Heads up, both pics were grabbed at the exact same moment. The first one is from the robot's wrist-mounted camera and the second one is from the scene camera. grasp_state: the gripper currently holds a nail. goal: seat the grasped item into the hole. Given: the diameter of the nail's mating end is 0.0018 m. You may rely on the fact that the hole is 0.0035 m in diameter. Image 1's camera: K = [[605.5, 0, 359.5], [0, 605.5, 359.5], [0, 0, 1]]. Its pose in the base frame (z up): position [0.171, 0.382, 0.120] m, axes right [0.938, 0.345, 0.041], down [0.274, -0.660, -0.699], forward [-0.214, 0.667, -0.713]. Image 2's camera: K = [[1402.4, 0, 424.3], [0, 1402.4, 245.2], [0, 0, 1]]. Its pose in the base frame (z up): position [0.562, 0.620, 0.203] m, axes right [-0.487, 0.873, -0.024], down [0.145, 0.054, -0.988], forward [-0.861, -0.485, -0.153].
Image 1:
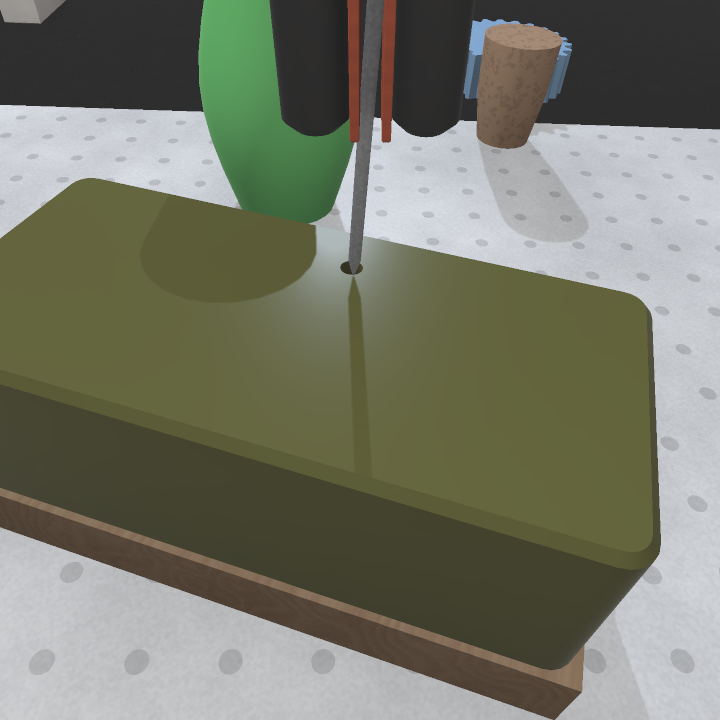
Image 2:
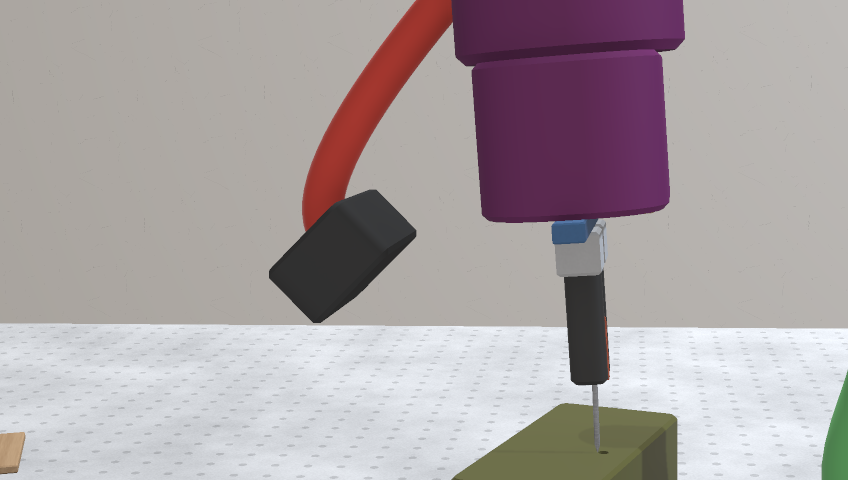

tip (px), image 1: (353, 274)
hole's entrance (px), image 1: (351, 267)
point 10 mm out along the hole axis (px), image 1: (353, 209)
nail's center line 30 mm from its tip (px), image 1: (370, 67)
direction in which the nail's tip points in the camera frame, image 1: [-0.07, 0.67, 0.74]
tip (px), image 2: (597, 452)
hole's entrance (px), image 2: (603, 452)
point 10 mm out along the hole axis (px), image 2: (603, 423)
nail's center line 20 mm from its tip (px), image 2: (595, 393)
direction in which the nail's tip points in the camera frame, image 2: [0.06, 0.98, 0.18]
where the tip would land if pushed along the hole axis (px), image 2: (597, 452)
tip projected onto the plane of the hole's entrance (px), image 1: (353, 275)

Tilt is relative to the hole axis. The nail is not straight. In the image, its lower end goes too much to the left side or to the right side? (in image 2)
right

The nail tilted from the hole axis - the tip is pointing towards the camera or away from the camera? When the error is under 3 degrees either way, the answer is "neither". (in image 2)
neither

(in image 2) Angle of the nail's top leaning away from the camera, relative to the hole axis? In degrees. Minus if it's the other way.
-1.6

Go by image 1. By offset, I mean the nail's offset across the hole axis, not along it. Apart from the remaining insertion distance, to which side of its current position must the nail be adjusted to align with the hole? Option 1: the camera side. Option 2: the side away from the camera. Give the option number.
2

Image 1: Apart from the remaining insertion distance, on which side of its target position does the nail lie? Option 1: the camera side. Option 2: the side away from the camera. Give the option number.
1
